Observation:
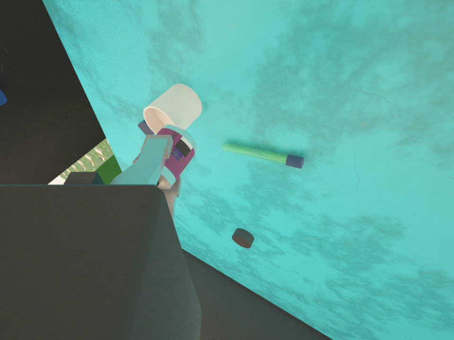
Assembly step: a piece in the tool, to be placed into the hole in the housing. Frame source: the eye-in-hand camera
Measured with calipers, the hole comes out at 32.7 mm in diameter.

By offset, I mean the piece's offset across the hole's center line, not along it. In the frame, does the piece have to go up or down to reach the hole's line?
It has to go up in the frame.

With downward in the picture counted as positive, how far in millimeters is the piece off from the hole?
+19.0 mm

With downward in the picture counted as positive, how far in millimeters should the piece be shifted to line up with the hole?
-19.0 mm

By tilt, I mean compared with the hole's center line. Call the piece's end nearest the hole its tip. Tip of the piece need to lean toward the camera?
No

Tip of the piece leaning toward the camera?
Yes

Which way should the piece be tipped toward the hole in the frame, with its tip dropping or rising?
dropping

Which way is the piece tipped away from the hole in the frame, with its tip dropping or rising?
rising

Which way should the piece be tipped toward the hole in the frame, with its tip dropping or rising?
dropping

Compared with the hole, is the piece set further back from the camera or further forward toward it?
Further forward

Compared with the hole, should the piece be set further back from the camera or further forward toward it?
Further back

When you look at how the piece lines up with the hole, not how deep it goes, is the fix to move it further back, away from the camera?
Yes
